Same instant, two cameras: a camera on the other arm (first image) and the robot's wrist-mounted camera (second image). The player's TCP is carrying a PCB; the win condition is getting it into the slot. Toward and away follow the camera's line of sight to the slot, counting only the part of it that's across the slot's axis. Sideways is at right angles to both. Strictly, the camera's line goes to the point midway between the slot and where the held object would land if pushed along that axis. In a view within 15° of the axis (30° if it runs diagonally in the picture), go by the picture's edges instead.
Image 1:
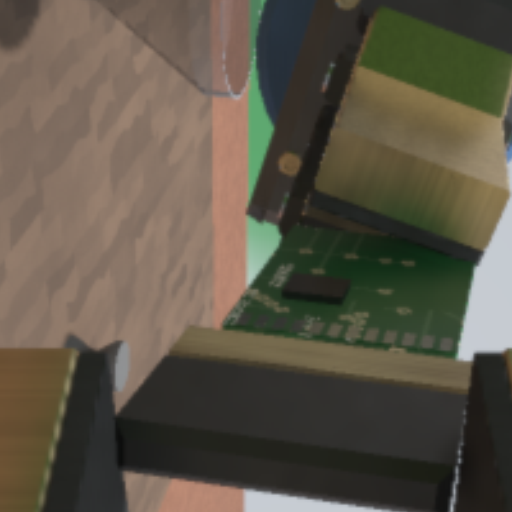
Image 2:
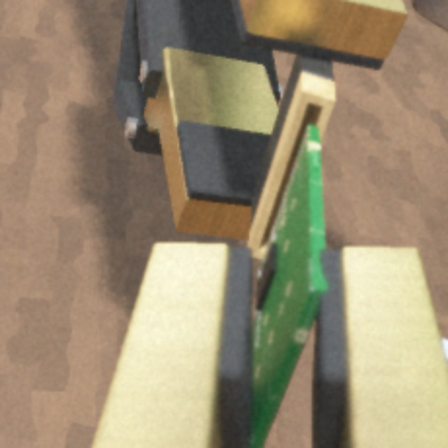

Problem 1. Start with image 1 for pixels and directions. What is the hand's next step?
It's lined up and straight, so slide it straight in.
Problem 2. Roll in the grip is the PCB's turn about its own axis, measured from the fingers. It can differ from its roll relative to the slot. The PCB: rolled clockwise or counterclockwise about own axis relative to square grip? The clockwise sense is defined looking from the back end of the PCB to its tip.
clockwise
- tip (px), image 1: (336, 345)
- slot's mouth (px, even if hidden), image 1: (326, 366)
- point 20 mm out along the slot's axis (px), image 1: (356, 302)
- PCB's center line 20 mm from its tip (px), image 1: (364, 286)
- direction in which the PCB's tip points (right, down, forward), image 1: [-0.20, 0.42, -0.88]
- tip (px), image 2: (286, 203)
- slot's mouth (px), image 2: (288, 182)
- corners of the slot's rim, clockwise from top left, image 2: (307, 101), (323, 106), (272, 254), (257, 250)
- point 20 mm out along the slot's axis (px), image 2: (287, 252)
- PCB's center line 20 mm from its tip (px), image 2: (285, 279)
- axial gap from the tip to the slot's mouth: 6.5 mm
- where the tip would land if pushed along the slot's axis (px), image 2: (287, 182)
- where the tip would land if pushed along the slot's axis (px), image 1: (326, 368)
